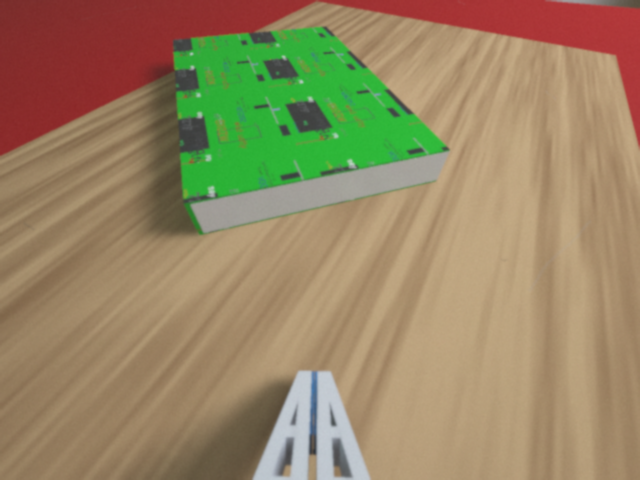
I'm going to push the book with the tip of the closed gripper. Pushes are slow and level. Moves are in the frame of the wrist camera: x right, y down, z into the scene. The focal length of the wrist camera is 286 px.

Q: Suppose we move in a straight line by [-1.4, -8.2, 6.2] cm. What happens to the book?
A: It slides along with almost no turn.
